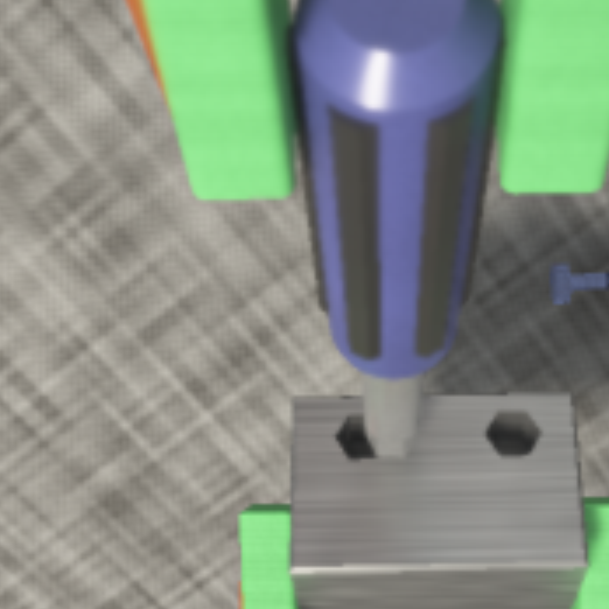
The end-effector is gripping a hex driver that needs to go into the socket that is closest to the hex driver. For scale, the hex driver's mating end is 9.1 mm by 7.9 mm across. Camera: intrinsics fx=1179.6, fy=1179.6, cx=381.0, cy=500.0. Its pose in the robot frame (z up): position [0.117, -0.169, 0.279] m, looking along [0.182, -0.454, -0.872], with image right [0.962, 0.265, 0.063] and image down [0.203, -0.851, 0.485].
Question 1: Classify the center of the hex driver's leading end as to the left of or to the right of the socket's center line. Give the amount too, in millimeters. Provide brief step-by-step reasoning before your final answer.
Leading end at (392, 435), socket at (363, 436)
Gap along the axis ≈ 0.6 mm
Pushed straight in, it lands at (392, 437)
Its miss has a component of 28.7 px right
Scale that way ≈ 5.96 px/mm
Offset = 28.7 / 5.96 = 4.8 mm
Answer: 4.8 mm right
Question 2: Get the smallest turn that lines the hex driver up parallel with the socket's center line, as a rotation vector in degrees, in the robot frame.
[-7, -3, 0]
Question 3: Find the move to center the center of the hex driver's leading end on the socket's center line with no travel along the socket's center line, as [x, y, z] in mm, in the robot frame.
[-4.6, -1.3, -0.5]
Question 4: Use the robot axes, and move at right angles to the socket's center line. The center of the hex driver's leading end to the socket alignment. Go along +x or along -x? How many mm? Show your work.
Move right ≈ -4.8 mm, along [0.95, 0.31, 0.04]
Move to the far side ≈ 0.4 mm, along [-0.17, 0.59, -0.79]
x: -4.8 × 0.95 + 0.4 × -0.17 = -4.6 mm
Answer: 4.6 mm -x
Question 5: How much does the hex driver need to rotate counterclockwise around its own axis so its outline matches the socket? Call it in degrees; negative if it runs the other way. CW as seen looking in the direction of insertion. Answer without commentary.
5
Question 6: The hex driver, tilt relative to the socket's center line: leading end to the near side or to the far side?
far side
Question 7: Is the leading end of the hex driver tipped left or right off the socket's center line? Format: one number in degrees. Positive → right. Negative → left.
-1
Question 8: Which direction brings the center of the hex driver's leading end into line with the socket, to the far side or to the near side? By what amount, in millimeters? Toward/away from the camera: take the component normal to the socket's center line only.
0.4 mm to the far side
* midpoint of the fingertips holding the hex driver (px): (396, 126)
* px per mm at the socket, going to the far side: 5.4
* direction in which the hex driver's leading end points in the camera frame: [0.01, 0.26, 0.96]
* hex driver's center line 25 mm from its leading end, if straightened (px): (389, 361)
